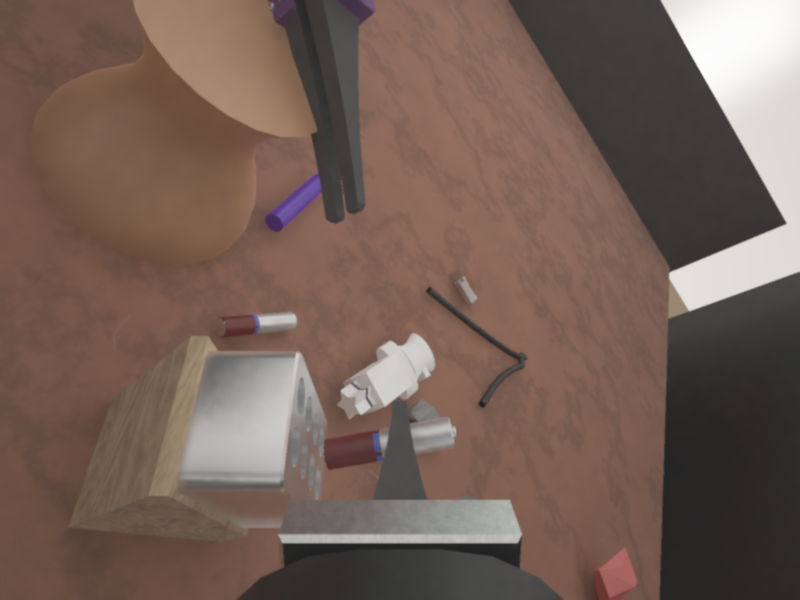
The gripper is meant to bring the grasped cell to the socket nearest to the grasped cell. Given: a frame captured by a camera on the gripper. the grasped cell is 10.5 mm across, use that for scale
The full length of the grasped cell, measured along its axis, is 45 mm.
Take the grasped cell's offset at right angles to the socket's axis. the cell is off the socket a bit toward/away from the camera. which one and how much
away, 2.9 mm
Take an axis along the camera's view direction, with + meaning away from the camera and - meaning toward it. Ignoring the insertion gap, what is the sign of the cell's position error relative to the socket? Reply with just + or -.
+
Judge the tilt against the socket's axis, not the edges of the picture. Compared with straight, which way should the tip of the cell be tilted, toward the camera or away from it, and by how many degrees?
Toward the camera, 5°
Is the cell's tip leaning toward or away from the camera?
It's leaning away from the camera.
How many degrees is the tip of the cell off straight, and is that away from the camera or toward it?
5°, away from the camera
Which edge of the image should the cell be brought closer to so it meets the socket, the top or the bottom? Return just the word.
bottom
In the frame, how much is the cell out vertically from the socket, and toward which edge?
1.8 mm, toward the top edge
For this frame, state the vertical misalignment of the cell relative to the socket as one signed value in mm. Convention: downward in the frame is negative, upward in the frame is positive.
+1.8 mm
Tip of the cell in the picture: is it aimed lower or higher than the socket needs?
lower
